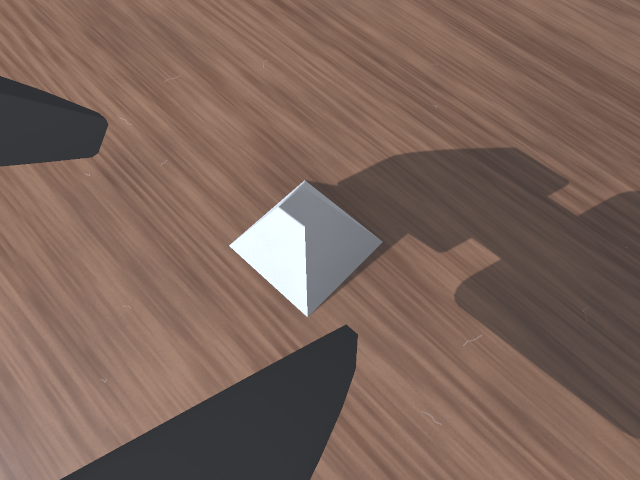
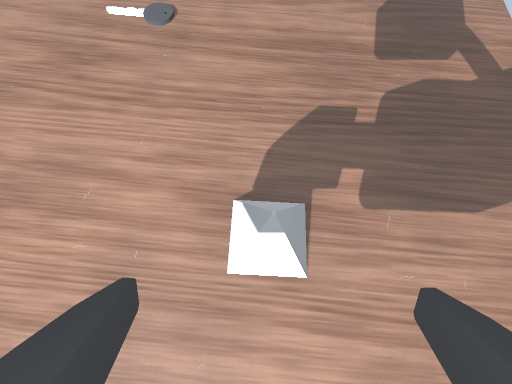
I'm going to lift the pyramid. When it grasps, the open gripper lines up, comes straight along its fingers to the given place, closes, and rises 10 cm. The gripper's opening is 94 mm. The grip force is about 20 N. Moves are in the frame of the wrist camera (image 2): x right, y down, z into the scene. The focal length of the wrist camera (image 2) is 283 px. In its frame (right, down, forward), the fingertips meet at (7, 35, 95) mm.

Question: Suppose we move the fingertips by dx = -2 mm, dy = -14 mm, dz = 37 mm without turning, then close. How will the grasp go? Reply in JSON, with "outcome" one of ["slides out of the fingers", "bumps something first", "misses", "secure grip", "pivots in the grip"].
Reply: {"outcome": "misses"}
